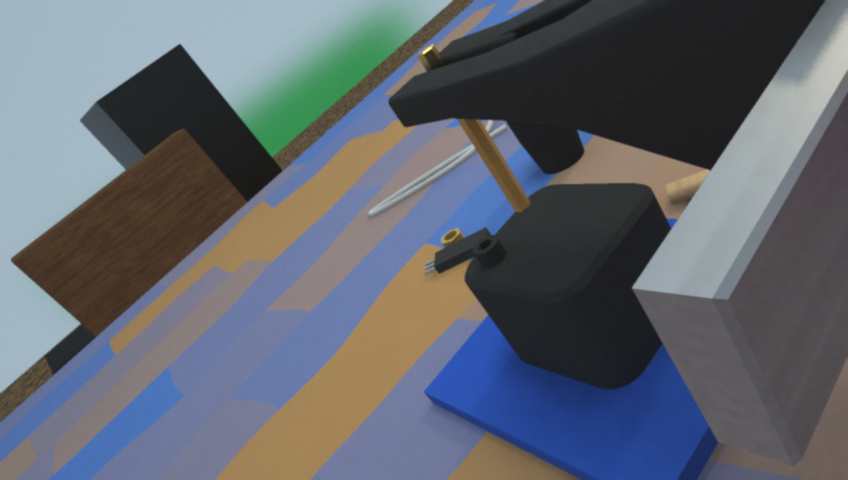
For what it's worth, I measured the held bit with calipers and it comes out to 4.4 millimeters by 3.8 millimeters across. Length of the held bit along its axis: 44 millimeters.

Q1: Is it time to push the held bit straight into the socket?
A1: Not yet. Twist the held bit 2 deg clockwise, as seen from its top. Move the held bit 1.35 cm left and 1.45 cm farther from the camera. Then push it straight in.
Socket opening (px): x=484, y=244
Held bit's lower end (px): x=523, y=207
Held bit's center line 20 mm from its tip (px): x=482, y=141
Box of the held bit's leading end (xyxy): [515, 202, 530, 212]
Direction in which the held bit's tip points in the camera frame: [0.54, 0.74, 0.39]
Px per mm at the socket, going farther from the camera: 1.7
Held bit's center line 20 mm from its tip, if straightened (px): x=482, y=141
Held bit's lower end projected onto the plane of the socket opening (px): x=543, y=239
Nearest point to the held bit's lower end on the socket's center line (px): x=465, y=215
